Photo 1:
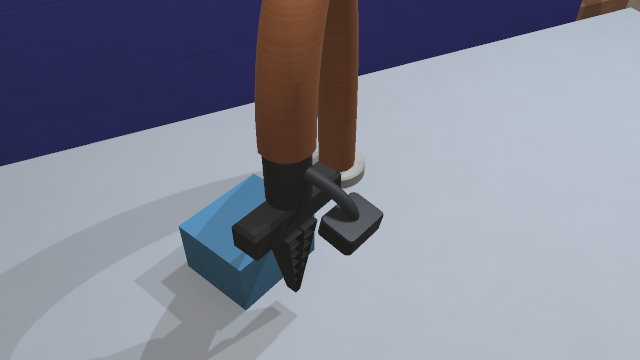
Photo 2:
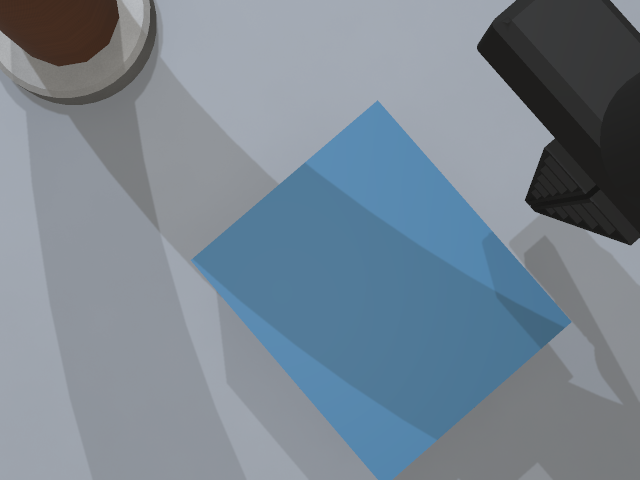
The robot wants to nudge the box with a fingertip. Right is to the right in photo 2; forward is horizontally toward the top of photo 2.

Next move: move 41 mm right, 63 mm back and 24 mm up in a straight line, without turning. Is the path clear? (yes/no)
yes
